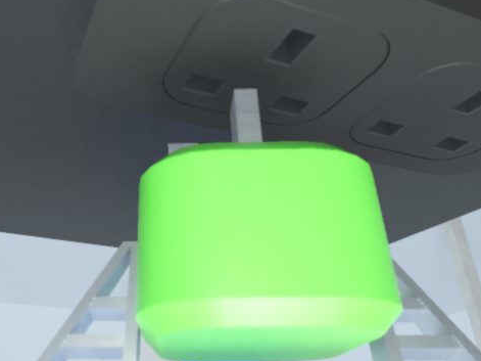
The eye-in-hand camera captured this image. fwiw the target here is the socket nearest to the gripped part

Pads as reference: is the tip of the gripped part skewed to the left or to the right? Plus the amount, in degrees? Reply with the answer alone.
1° left
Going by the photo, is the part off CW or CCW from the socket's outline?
It's off 23° CCW.
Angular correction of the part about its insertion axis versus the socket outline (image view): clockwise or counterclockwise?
clockwise
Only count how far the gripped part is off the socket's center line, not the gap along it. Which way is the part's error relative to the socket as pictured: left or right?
Left
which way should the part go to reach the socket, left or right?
right
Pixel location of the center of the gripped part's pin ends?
x=238, y=121
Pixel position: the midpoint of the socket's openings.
x=271, y=71
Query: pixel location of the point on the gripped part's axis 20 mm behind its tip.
x=246, y=215
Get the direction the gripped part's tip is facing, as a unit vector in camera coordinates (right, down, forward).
[-0.01, -0.88, 0.48]
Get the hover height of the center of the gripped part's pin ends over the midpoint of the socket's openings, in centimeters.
1.13
